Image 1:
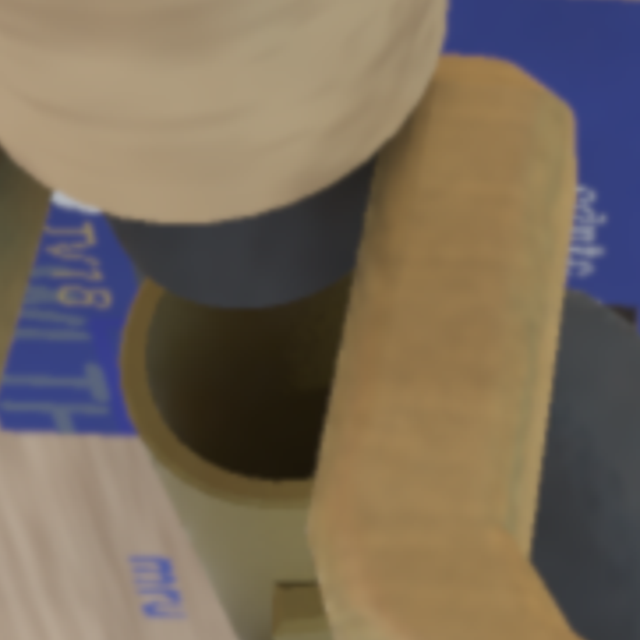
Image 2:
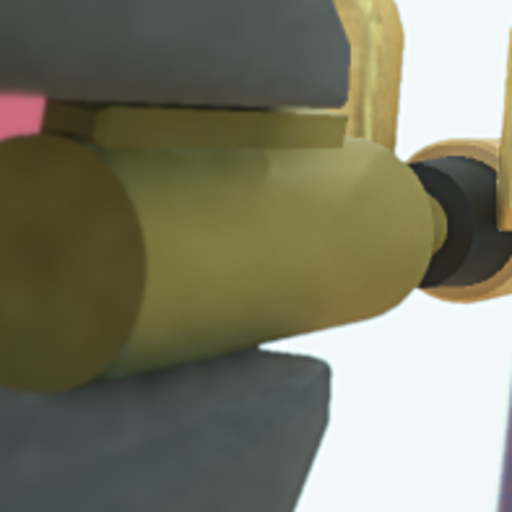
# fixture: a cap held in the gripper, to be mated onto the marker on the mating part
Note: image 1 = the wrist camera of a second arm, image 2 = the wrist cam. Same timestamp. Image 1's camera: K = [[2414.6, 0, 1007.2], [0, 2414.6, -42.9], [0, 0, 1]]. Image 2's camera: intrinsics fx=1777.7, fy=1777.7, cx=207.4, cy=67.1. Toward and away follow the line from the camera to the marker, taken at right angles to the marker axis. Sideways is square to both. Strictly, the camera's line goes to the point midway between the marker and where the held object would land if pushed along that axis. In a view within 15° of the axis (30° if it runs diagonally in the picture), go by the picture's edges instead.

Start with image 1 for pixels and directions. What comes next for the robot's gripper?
It's lined up and straight, so guide it straight on.
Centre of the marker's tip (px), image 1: (283, 260)
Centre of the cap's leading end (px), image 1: (300, 339)
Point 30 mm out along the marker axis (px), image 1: (357, 511)
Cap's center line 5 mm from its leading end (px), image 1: (314, 383)
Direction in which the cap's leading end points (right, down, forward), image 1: [0.12, -0.54, -0.83]
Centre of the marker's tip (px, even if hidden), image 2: (382, 229)
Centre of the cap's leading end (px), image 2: (347, 229)
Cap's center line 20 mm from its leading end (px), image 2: (239, 241)
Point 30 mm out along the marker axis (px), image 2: (223, 246)
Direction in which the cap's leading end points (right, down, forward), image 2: [0.46, 0.04, 0.89]
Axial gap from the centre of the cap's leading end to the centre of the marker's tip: 7.4 mm
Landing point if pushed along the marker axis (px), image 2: (381, 226)
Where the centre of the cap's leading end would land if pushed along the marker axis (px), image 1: (278, 265)
